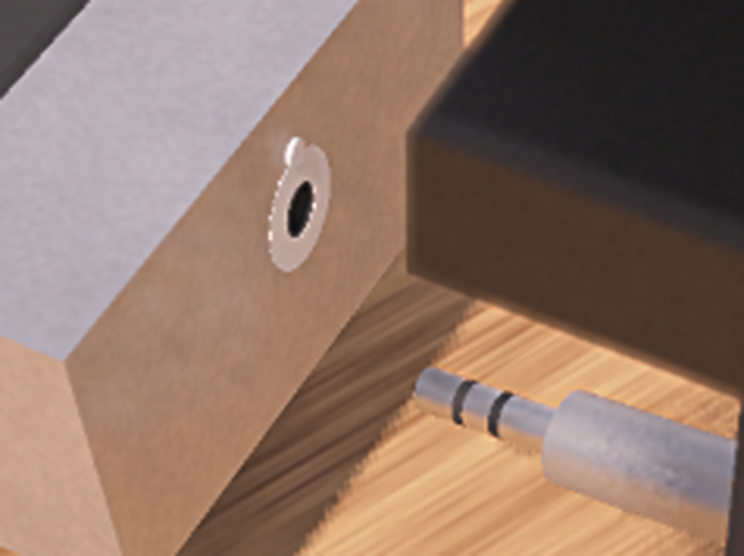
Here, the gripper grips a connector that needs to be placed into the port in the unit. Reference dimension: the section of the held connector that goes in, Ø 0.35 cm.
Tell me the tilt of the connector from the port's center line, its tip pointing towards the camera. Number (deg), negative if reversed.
-12
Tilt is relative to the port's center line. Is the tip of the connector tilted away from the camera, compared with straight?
Yes
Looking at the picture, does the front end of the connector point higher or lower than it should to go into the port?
lower
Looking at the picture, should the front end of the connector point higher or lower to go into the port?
higher
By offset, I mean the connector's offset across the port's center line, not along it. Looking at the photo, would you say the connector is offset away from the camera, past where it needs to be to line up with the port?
Yes
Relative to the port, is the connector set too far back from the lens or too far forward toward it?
Too far back from the lens, 9.5 mm.
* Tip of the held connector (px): (422,387)
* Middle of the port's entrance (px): (300,209)
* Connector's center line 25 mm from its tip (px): (692,480)
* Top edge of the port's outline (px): (308,181)
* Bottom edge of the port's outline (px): (292,237)
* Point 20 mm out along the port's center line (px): (540,297)
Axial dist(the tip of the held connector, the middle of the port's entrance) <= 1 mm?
No
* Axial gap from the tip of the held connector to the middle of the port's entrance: 9.9 mm
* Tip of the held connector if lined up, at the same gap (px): (416,252)
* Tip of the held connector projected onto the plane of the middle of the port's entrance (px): (315,346)
